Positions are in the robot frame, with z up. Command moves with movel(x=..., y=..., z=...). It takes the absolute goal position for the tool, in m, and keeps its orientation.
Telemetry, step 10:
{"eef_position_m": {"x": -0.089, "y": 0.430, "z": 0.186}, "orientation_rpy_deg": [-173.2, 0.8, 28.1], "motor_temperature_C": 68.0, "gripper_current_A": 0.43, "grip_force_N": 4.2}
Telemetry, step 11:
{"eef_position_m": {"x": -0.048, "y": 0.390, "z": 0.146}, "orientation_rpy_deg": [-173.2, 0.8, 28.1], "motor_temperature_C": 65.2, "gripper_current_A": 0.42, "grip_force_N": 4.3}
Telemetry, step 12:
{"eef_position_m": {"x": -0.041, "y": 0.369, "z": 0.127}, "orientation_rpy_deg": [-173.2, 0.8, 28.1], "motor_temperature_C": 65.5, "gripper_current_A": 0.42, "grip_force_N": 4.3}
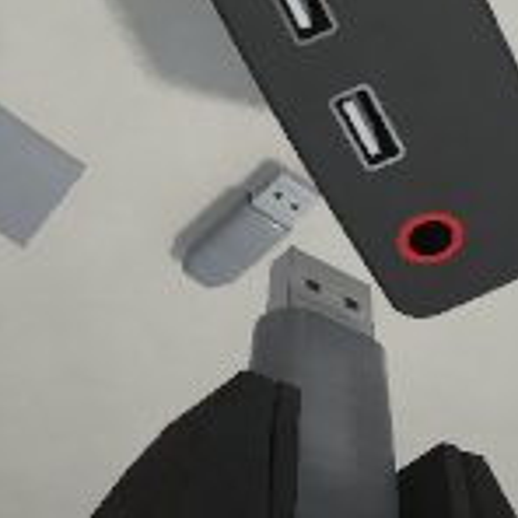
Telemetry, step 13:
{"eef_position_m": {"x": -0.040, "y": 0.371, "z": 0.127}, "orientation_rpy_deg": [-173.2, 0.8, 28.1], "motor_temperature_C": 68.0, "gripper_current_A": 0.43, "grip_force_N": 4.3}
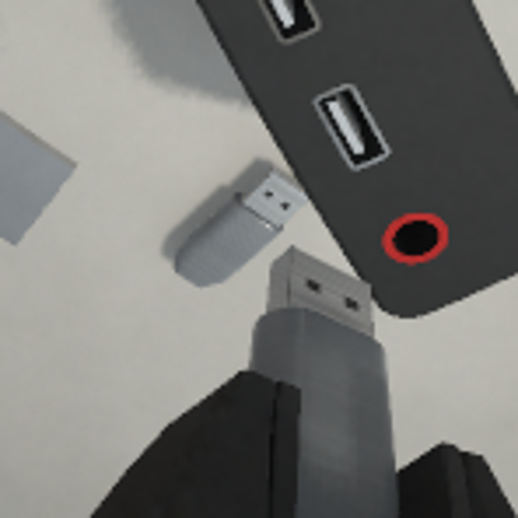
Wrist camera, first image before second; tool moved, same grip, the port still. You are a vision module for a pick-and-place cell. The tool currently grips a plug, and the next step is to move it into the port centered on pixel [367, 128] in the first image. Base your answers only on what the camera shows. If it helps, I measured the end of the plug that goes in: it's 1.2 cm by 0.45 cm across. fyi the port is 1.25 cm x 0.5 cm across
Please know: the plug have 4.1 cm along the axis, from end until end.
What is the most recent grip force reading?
4.3 N

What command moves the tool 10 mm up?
movel(x=-0.040, y=0.371, z=0.137)

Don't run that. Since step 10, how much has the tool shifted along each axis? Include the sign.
{"x": 0.049, "y": -0.059, "z": -0.059}
